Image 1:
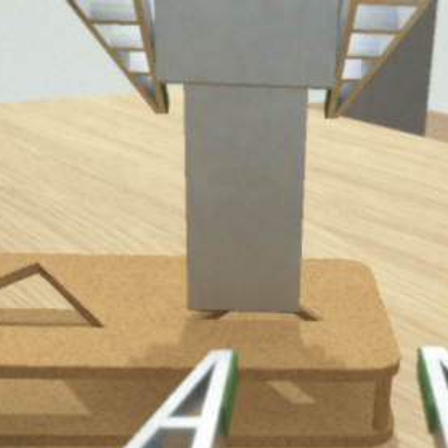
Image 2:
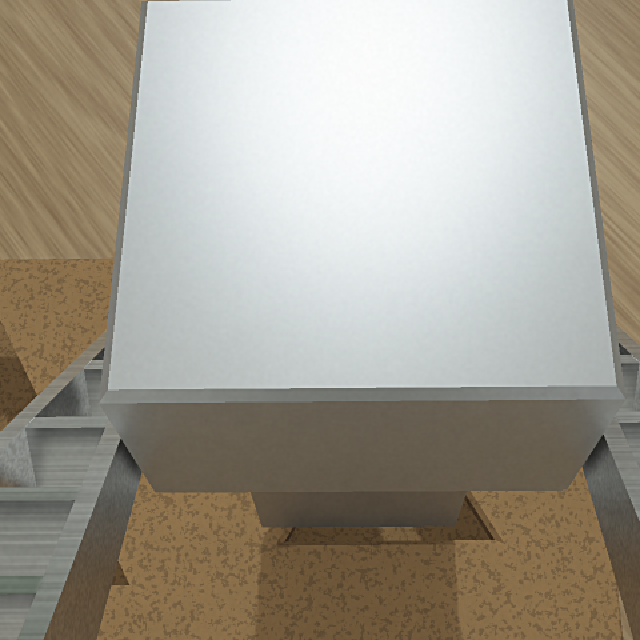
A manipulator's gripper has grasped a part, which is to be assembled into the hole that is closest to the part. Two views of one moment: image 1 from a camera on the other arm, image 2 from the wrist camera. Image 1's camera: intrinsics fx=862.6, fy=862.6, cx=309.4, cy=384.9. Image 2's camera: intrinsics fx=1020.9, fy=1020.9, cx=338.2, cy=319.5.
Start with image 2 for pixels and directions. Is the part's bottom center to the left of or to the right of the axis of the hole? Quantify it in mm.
left, 6 mm
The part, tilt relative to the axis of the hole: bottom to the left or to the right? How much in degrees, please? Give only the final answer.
left, 0.4 degrees
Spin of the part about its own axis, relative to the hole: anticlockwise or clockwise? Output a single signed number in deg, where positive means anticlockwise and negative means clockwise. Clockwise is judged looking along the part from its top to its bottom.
0.0
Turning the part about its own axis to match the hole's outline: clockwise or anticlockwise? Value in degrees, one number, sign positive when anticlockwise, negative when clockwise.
0.0
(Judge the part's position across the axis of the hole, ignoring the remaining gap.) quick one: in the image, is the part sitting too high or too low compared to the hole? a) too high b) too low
a
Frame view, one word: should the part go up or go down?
down
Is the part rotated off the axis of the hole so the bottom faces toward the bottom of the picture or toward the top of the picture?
down
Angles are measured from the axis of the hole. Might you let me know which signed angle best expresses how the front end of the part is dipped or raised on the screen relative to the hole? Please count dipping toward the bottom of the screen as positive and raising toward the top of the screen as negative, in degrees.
+2.2°
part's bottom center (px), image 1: (244, 301)
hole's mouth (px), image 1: (261, 305)
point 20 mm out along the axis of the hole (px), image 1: (262, 250)
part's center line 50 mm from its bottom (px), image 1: (245, 156)
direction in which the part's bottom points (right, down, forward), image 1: [-0.04, 0.90, 0.43]
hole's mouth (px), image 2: (388, 480)
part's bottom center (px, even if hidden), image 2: (357, 474)
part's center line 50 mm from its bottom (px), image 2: (358, 379)
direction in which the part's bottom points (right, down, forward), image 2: [0.02, 0.43, 0.90]
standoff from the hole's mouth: 1 mm
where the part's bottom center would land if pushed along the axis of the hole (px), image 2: (357, 475)
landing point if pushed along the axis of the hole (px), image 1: (243, 304)
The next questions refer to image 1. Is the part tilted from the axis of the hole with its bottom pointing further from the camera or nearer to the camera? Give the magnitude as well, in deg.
nearer, 2.2 degrees
